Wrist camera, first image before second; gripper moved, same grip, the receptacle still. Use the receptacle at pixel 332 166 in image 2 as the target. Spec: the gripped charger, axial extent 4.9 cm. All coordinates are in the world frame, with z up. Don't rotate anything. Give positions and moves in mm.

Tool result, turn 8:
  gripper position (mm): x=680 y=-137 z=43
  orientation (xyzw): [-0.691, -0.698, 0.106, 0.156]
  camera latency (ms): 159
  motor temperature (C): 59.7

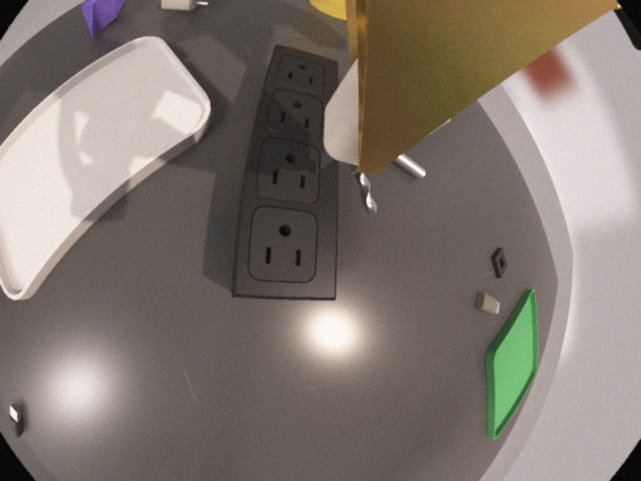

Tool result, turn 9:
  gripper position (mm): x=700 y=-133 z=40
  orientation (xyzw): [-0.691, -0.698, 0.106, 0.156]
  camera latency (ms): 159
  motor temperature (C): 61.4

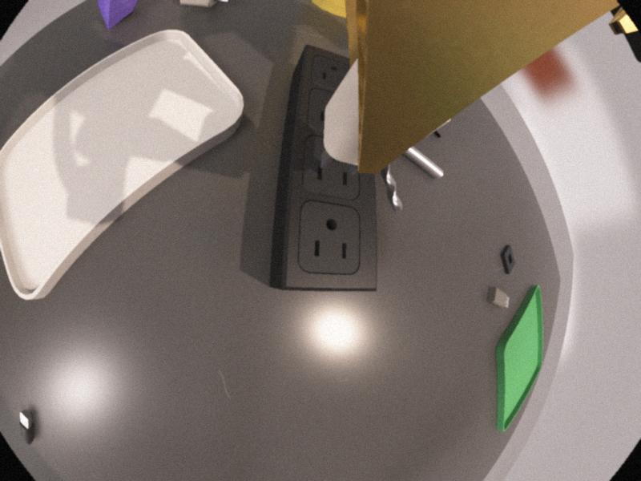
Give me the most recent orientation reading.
[-0.691, -0.698, 0.106, 0.156]
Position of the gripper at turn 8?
x=680 y=-137 z=43
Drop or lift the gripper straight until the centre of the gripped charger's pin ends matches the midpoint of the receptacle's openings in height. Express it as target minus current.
x=0 y=0 z=-15
